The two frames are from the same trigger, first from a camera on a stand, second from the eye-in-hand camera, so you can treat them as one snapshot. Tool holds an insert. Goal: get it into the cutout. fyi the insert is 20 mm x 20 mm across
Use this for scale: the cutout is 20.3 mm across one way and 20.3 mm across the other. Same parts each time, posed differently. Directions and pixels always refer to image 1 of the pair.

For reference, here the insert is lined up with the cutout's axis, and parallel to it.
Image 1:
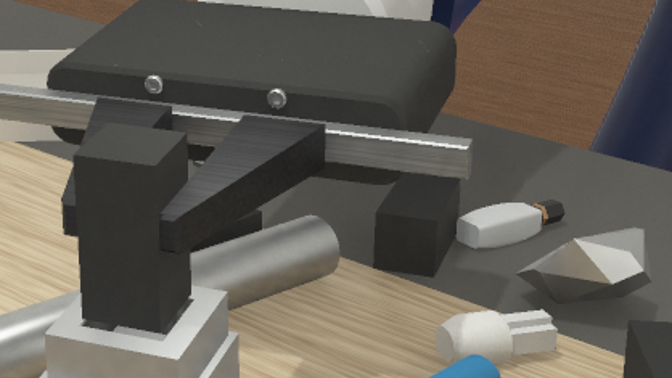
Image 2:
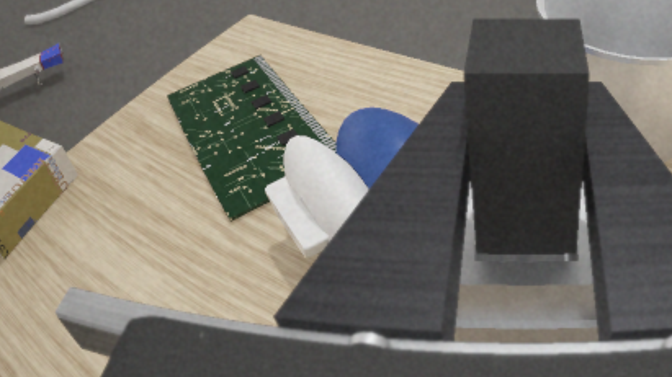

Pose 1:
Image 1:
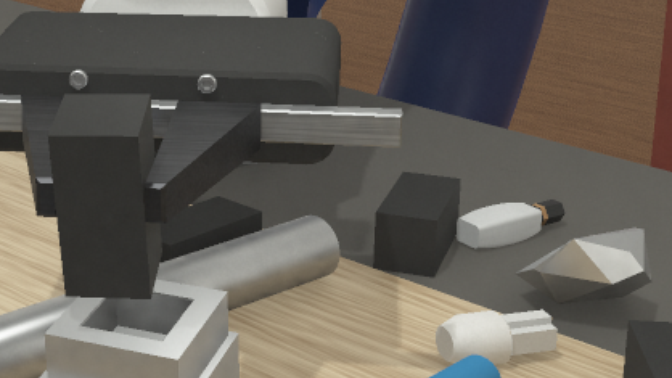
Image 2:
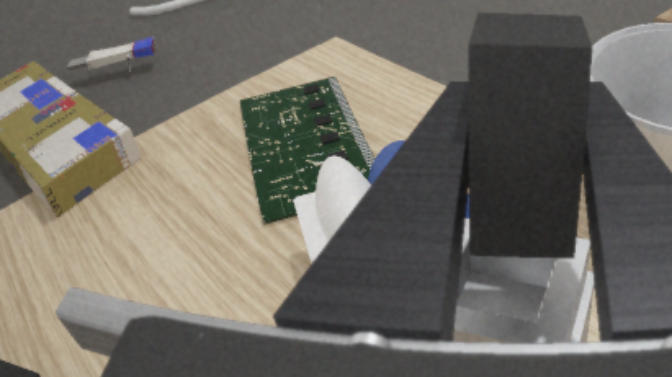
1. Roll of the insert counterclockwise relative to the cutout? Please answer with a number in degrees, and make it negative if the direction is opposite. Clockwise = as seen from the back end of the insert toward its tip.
14
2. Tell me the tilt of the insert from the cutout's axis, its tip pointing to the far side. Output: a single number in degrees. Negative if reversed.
5
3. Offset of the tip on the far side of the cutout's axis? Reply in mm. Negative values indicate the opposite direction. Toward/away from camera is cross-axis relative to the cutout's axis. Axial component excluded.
-2.1
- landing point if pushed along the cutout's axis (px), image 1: (116, 317)

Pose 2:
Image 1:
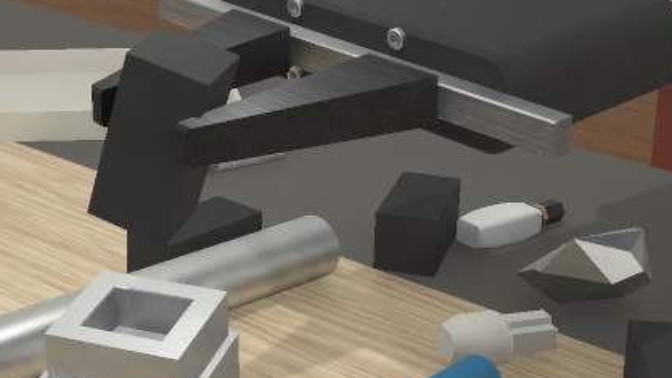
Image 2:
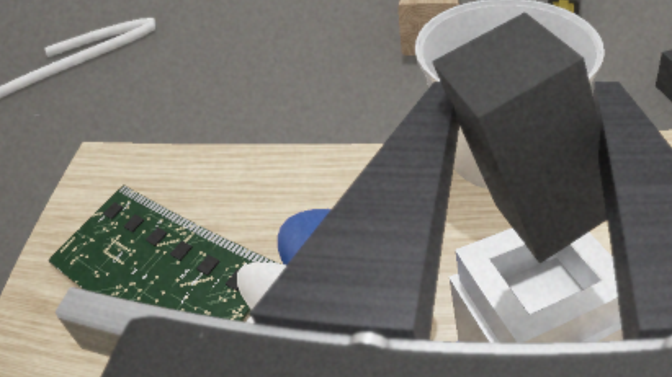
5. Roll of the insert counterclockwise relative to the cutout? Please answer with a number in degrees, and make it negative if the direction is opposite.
-1
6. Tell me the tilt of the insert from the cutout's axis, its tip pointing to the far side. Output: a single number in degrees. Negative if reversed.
6
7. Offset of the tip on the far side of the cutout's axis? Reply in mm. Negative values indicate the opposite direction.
3.7
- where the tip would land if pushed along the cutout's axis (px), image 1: (145, 304)
